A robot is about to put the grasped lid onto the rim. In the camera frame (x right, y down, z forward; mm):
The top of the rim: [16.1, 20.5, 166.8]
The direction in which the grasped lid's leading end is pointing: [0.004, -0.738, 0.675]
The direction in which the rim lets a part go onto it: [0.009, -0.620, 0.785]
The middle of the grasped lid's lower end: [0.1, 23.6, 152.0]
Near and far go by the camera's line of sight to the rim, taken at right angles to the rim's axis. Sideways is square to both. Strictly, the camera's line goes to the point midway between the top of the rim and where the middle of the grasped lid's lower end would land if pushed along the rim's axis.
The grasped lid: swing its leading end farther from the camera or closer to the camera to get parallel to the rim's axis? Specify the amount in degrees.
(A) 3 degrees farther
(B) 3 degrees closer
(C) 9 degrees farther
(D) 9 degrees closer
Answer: C

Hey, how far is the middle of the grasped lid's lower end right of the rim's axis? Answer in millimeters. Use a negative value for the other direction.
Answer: -15

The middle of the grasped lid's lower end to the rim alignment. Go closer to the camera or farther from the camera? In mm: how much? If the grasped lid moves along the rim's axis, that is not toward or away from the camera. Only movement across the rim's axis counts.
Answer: 8 mm farther
